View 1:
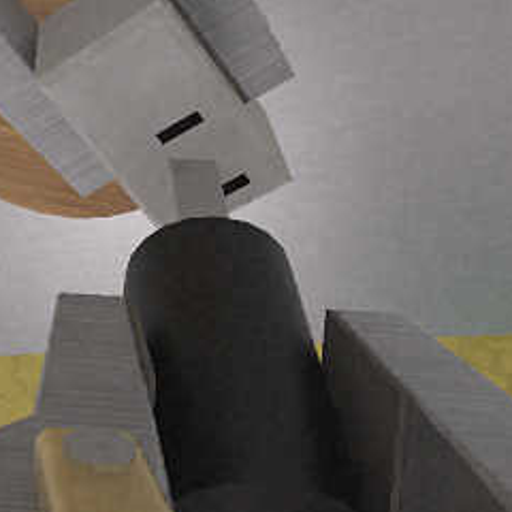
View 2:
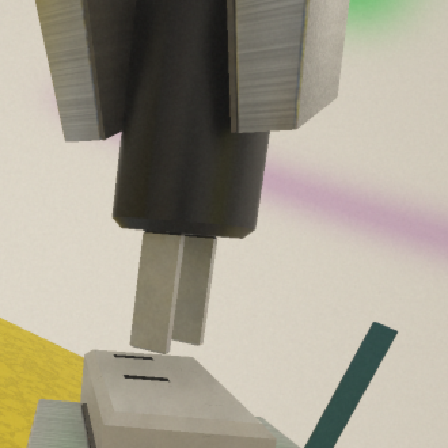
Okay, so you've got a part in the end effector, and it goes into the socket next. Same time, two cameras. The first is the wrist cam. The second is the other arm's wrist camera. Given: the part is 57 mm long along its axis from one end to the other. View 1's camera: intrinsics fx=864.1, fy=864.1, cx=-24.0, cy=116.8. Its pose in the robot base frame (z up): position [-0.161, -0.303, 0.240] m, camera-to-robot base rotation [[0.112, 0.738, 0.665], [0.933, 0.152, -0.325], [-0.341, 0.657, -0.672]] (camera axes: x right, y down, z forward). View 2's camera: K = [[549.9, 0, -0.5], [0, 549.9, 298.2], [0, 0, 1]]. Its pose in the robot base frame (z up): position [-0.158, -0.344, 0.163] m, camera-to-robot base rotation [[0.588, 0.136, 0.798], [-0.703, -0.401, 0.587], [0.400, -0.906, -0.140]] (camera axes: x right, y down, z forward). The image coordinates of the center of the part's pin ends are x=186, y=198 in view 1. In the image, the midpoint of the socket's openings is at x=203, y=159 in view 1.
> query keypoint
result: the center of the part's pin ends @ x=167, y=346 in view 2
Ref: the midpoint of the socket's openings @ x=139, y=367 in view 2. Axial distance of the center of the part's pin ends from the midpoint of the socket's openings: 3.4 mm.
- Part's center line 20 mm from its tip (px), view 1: x=202, y=295
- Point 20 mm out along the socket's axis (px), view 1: x=224, y=244
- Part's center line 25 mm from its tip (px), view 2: x=186, y=196
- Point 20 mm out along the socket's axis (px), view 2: x=151, y=246
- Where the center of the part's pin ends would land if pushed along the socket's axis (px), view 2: x=165, y=365
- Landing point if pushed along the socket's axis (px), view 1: x=184, y=185
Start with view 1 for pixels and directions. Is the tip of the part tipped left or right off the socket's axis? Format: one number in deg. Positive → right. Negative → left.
1.0
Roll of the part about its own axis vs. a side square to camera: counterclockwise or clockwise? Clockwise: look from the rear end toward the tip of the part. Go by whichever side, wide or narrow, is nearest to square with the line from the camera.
Clockwise
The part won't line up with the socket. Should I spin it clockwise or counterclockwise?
Spin it 38.5° counterclockwise.
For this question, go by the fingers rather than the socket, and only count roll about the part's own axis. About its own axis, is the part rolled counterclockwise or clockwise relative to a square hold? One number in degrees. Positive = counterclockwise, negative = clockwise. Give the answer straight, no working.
0.0
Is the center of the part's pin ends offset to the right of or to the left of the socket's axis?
Left
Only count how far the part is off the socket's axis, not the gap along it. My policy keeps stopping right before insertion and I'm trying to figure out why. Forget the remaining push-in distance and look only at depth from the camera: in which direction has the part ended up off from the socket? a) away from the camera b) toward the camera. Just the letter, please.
a
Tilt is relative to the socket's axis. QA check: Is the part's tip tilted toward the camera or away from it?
The tip is tilted 1.7° toward the camera.
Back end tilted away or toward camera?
away
